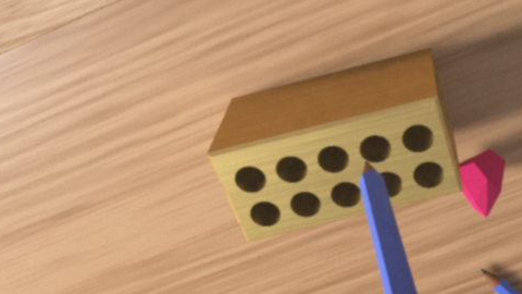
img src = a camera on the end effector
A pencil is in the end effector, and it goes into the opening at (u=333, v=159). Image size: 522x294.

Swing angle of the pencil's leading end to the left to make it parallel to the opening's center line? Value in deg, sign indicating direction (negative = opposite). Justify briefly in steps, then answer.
Leading end at (366, 162)
50 mm back along its center line: (390, 252)
If it were straight, that would be at (361, 254)
The difference has a component of 28.2 px to the right
At about 3.51 px/mm, that's 28.2 / 3.51 = 8.0 mm
Its rear end leans asin(8.0 / 50) = 9° that way, so its leading end points to the left
=> -9
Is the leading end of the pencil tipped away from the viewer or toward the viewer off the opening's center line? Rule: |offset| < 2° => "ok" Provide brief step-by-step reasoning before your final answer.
Leading end at (366, 162)
50 mm back along its center line: (390, 252)
If it were straight, that would be at (361, 254)
The difference has a component of 3.3 px toward the viewer
At about 2.83 px/mm, that's 3.3 / 2.83 = 1.2 mm
Its rear end leans asin(1.2 / 50) = 1° that way, so its leading end points away from the viewer
=> ok
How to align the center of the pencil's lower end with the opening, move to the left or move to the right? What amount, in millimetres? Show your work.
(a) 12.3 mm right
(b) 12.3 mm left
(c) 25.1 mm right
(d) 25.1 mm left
Leading end at (366, 162), opening at (333, 159)
Gap along the axis ≈ 28.2 mm
Pushed straight in, it lands at (368, 123)
Its miss has a component of 31.7 px to the right
Scale that way ≈ 2.58 px/mm
Offset = 31.7 / 2.58 = 12.3 mm
=> b
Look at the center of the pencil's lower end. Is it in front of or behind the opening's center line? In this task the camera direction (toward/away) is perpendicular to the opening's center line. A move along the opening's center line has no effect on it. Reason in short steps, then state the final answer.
Leading end at (366, 162), opening at (333, 159)
Gap along the axis ≈ 28.2 mm
Pushed straight in, it lands at (368, 123)
Its miss has a component of 38.7 px toward the viewer
Scale that way ≈ 2.24 px/mm
Offset = 38.7 / 2.24 = 17.3 mm
=> in front
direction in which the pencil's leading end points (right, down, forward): [-0.18, -0.43, 0.89]
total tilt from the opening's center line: 9°
